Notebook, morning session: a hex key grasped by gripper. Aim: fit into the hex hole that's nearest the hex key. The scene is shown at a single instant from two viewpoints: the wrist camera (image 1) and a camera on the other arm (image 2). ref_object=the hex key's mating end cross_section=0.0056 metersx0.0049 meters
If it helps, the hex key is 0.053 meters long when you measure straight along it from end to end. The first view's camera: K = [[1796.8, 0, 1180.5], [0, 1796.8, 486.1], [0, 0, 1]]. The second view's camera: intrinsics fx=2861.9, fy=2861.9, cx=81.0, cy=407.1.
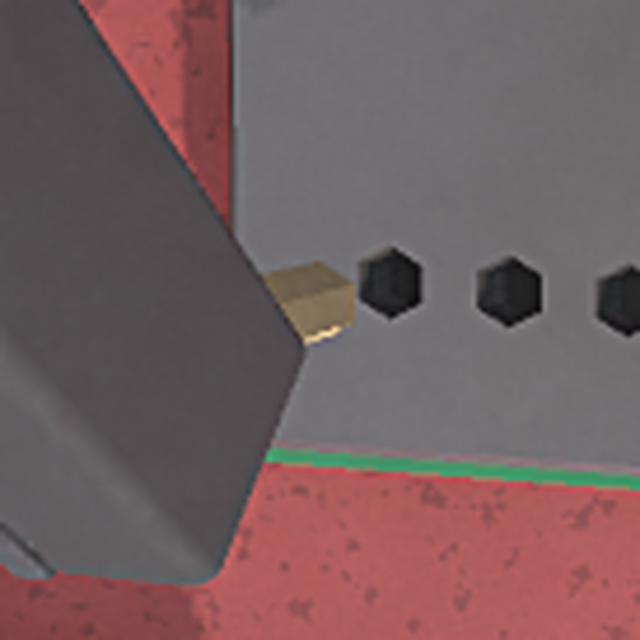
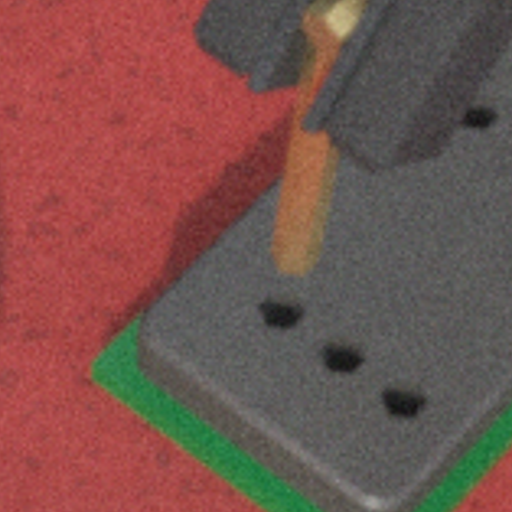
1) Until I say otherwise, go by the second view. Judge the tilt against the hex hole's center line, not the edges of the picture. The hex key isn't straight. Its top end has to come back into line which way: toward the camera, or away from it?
away
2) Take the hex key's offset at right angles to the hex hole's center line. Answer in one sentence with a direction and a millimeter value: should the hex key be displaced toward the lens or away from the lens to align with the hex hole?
It should be displaced 0.7 mm away from the lens.
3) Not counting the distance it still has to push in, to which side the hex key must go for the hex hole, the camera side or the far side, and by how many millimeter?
To the far side, 0.7 mm.
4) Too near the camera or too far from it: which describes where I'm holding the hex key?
Too near the camera.
